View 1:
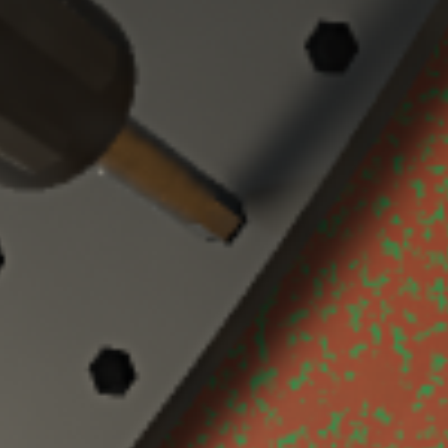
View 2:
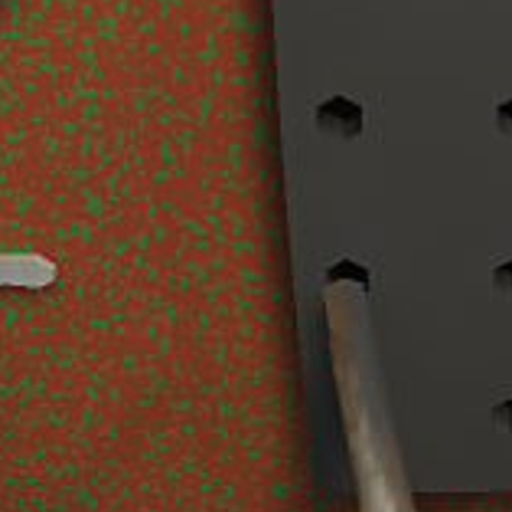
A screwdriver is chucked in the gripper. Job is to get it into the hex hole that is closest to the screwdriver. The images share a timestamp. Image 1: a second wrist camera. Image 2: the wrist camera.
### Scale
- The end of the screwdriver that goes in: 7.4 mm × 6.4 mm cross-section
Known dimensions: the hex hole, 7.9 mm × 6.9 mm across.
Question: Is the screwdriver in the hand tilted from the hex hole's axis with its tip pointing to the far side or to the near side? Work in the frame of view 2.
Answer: near side

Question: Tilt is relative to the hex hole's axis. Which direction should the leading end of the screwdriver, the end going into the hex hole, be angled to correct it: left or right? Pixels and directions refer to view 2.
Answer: right

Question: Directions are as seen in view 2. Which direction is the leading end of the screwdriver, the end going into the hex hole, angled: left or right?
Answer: left

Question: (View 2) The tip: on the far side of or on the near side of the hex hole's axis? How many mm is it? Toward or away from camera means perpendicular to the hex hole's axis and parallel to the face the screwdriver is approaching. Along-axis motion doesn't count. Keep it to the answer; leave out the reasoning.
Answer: far side, 0.7 mm

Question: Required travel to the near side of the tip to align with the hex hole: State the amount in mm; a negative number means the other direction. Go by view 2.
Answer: 0.7
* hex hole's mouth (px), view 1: [220, 217]
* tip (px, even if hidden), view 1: [218, 218]
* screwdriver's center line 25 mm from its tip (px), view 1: [142, 163]
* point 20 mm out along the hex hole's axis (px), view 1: [162, 229]
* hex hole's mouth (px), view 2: [347, 280]
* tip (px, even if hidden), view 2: [343, 292]
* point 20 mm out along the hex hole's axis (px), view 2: [335, 351]
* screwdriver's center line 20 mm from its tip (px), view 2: [362, 389]
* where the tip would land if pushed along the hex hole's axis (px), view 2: [344, 283]
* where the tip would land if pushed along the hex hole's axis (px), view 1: [226, 216]
